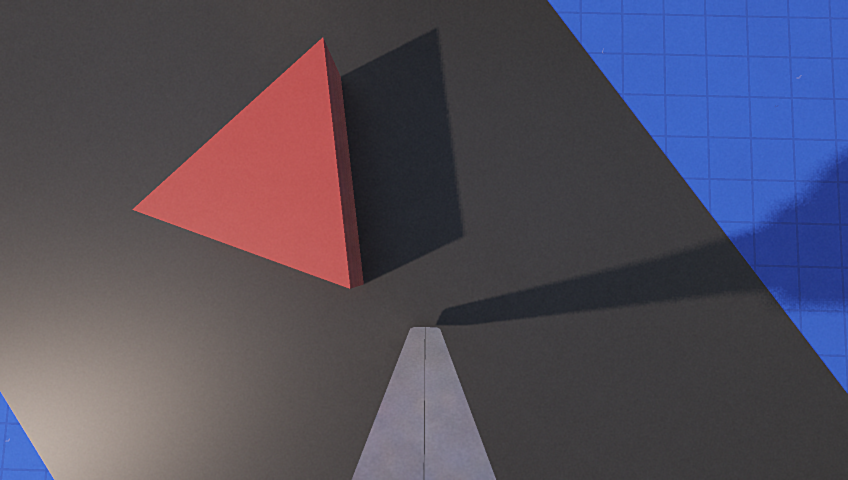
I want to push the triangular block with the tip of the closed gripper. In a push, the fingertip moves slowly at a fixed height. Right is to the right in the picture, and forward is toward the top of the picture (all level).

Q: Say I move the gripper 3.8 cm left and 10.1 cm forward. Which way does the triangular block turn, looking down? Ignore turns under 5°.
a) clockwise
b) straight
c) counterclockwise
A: c

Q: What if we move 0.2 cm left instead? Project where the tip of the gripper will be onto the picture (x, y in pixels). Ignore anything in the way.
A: (419, 332)
